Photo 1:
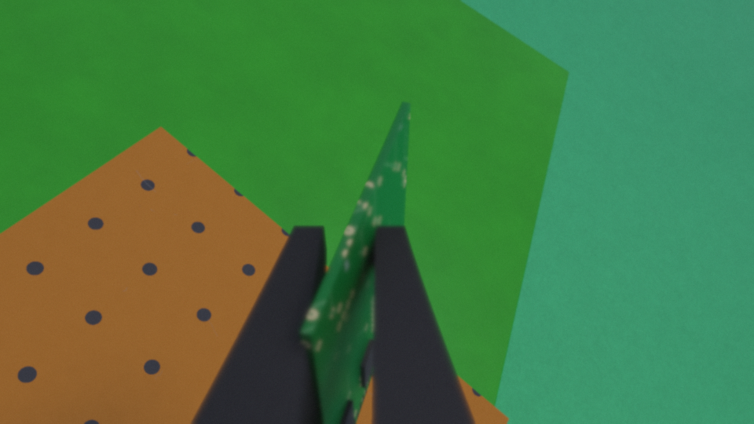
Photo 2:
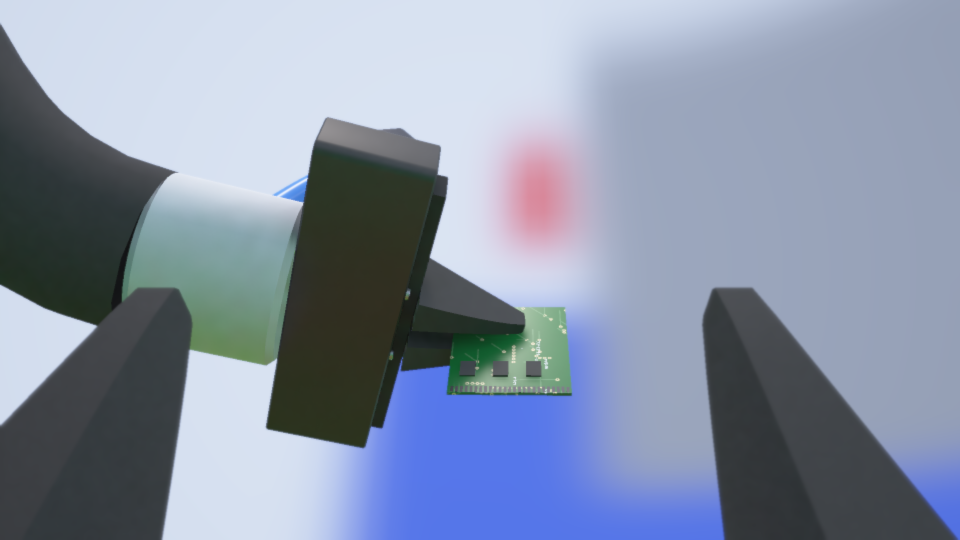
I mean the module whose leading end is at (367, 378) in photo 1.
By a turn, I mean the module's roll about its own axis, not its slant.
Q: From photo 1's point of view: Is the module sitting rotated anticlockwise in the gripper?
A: no
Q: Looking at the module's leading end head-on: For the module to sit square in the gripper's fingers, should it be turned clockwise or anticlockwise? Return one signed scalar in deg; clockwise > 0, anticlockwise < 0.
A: 17
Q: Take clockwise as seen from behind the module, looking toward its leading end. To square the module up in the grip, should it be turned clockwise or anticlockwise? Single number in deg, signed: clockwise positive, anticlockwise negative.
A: -17
